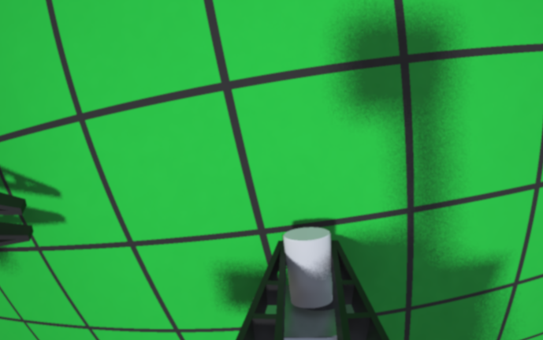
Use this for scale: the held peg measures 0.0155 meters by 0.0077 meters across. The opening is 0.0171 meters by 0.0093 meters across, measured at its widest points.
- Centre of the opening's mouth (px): (319, 302)
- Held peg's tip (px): (311, 301)
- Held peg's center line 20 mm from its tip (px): (308, 262)
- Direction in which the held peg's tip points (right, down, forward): [0.07, 0.91, 0.42]
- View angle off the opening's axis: 43°
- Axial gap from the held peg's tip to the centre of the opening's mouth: 2 mm
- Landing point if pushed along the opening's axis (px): (311, 305)
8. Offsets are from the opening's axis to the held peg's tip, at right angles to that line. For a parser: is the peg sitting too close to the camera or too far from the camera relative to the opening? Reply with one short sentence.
It is too close to the camera.
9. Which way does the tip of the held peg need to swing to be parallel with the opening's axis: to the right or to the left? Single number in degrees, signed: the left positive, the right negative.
4
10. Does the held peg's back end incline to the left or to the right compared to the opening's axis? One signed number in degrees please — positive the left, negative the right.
4
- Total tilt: 4°
